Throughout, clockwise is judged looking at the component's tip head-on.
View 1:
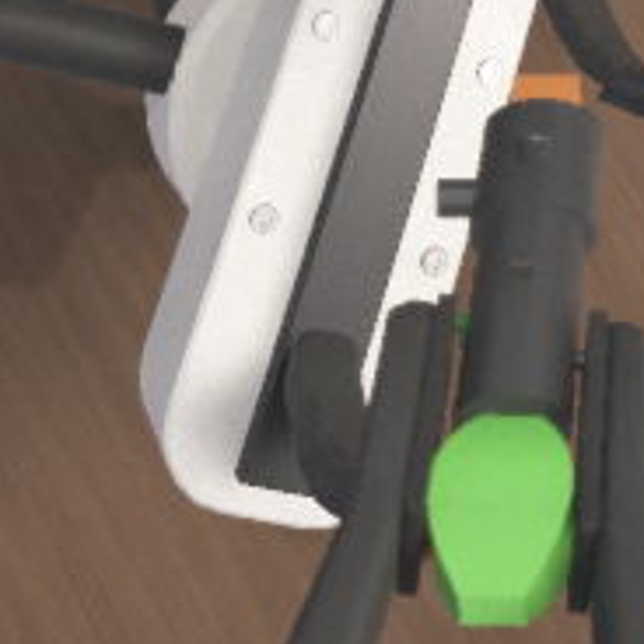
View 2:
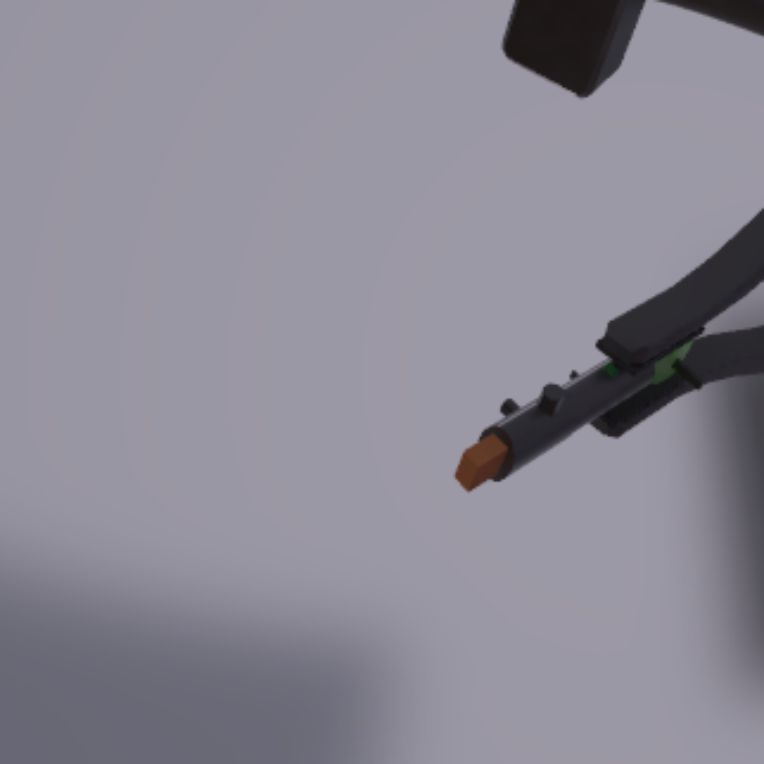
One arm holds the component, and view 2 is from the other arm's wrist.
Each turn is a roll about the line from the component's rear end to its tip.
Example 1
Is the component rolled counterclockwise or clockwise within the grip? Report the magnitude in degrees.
Clockwise, 7.8 degrees

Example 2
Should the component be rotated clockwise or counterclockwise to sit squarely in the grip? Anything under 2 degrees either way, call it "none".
Counterclockwise

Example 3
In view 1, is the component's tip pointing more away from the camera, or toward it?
Away
